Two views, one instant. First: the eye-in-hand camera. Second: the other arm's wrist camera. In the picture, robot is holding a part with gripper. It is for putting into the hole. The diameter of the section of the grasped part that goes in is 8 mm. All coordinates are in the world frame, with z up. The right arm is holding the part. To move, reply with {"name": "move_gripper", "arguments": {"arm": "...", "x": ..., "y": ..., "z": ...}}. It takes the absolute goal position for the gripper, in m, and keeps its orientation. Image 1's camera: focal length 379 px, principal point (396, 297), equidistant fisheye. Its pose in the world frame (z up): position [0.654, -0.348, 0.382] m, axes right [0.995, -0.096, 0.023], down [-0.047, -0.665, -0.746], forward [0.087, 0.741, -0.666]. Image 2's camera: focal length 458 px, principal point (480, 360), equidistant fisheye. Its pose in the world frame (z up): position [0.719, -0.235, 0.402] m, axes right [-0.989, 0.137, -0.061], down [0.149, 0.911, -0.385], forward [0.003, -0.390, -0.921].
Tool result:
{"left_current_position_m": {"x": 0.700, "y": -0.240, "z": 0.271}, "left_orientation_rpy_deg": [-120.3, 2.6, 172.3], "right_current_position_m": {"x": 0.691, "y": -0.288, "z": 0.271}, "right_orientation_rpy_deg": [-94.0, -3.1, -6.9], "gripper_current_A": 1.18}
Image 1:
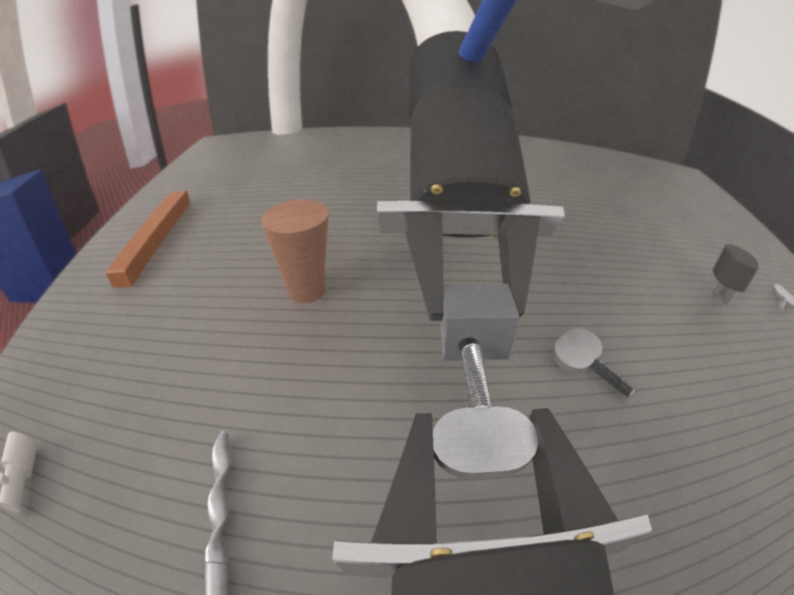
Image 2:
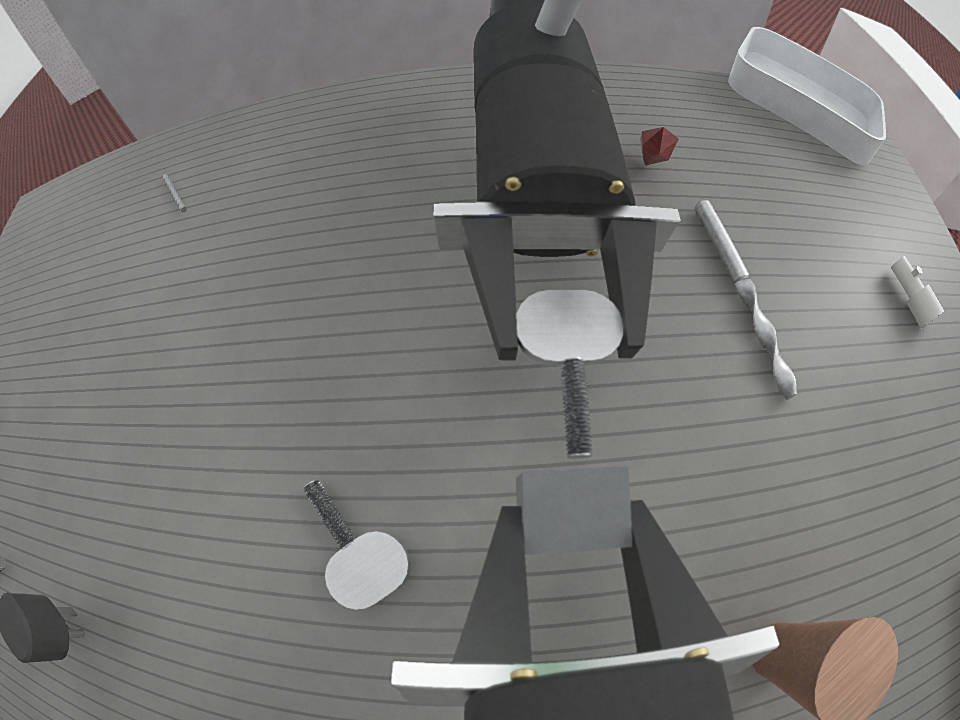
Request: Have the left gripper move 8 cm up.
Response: {"name": "move_gripper", "arguments": {"arm": "left", "x": 0.700, "y": -0.240, "z": 0.351}}
